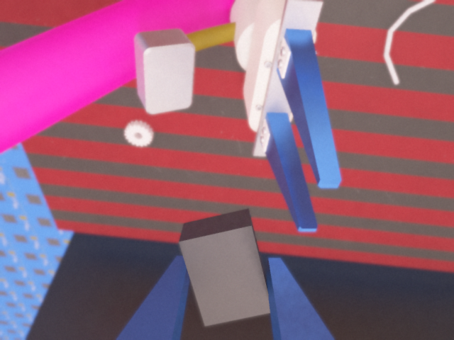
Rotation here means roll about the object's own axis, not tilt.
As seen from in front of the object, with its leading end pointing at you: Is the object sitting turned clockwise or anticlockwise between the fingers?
Clockwise

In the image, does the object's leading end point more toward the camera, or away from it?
Away
